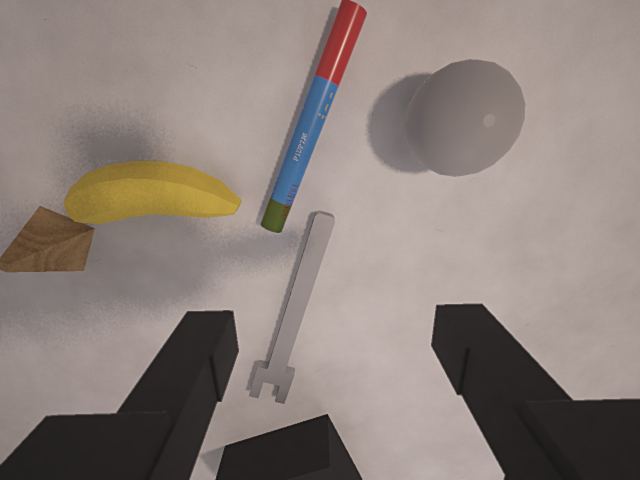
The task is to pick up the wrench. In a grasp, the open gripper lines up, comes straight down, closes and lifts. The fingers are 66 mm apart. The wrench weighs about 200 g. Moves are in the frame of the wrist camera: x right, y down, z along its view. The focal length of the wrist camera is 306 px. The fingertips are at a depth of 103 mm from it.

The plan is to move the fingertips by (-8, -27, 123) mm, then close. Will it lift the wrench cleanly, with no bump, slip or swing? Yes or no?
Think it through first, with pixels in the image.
Open fingertips: (271, 244) and (361, 241)
Their height above the table: 3 mm
Way in: clear.
The fingers overlap it by 6 mm from their tips.
Width at the pads: 20 mm
Once gripped, the pads press on it head-on.
Weight: about 200 g
Center of mass: (290, 323), 73 mm horizontally from the middle of where it's gripped
The pads can hold that.
Answer: Yes

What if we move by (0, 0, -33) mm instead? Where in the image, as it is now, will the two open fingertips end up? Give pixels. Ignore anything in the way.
(196, 374) and (486, 366)

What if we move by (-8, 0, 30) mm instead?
(236, 310) and (388, 306)
